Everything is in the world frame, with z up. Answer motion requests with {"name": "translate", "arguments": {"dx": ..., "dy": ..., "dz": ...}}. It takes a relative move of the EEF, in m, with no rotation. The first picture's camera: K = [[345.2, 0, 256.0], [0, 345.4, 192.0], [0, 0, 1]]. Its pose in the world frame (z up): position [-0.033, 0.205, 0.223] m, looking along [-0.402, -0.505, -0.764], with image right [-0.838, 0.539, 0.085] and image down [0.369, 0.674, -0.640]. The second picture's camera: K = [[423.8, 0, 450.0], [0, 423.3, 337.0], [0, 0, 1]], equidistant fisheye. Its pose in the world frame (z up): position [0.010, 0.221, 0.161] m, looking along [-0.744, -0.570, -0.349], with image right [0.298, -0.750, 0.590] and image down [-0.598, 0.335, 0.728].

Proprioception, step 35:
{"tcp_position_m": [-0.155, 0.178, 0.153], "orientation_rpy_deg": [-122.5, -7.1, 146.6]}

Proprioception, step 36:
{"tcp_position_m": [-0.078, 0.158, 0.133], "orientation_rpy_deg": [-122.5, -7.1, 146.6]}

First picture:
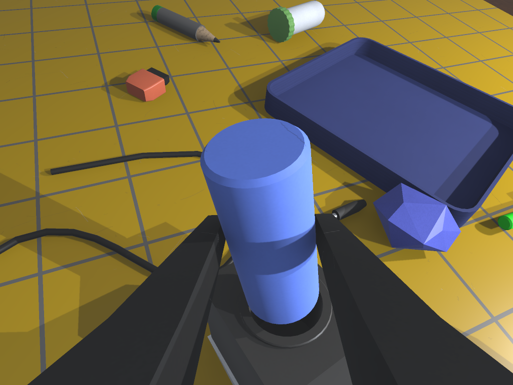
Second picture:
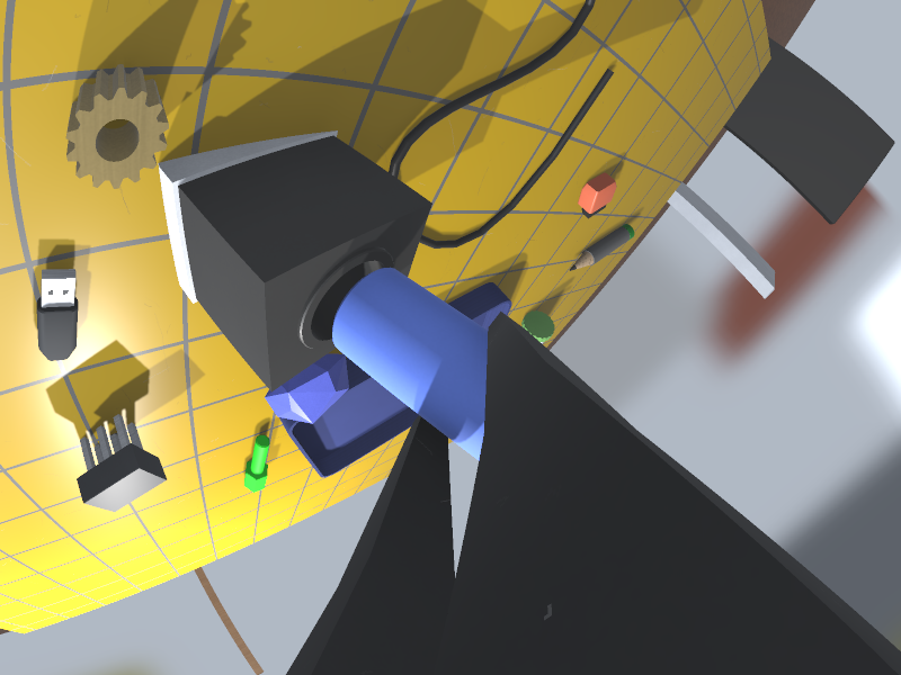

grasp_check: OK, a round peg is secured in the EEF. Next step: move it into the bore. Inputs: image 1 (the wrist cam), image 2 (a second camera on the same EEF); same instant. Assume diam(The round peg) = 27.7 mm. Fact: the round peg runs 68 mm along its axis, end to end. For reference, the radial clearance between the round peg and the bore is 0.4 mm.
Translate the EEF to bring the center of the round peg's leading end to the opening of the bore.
{"name": "translate", "arguments": {"dx": 0.000, "dy": 0.003, "dz": -0.004}}

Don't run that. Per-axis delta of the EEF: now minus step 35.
[0.077, -0.020, -0.020]
